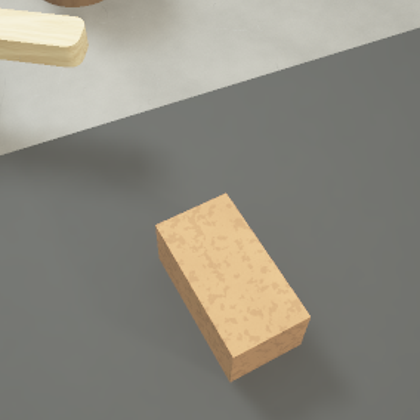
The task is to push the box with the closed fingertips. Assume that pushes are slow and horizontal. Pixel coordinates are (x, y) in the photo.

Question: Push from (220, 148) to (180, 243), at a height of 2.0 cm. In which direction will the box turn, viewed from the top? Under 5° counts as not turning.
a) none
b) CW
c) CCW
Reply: c
